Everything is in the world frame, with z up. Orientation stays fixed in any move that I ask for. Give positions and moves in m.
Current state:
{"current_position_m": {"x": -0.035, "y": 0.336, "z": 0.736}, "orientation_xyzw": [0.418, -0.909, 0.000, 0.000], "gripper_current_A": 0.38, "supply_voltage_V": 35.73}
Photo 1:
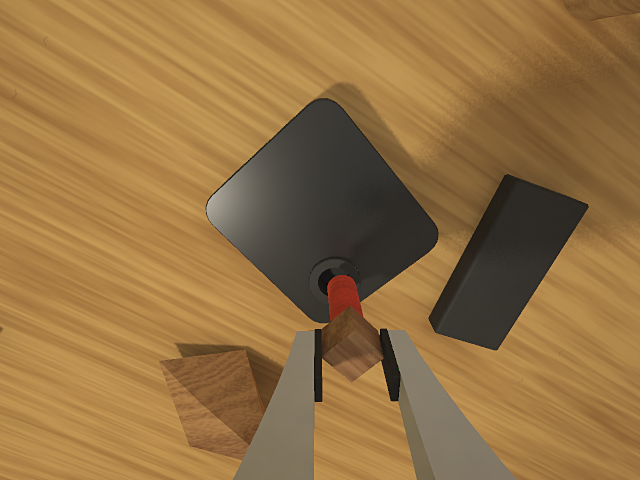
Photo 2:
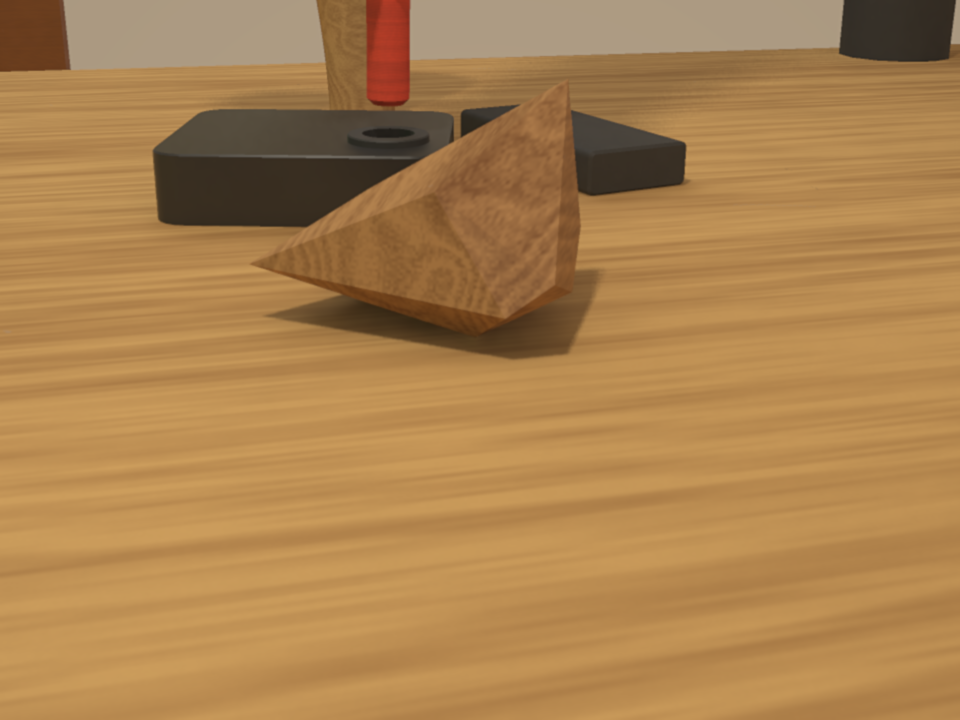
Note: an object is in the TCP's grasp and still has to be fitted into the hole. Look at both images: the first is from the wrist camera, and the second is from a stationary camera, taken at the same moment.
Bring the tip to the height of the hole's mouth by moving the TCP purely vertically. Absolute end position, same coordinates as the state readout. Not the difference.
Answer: {"x": -0.035, "y": 0.336, "z": 0.728}
